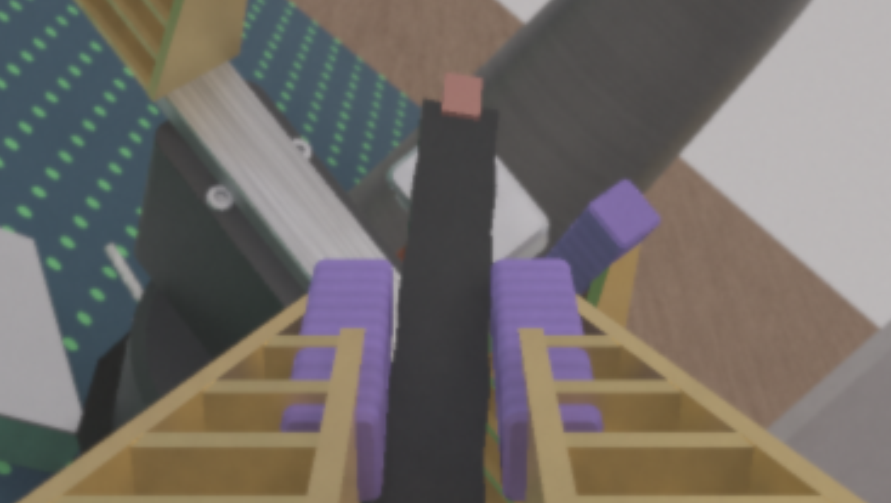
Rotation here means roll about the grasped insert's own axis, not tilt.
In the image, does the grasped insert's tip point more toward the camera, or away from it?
Away
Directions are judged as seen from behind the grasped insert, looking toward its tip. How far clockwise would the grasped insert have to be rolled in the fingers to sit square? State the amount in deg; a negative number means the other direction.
-8
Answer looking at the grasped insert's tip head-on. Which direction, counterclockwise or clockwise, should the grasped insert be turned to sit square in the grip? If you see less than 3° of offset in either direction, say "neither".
Clockwise
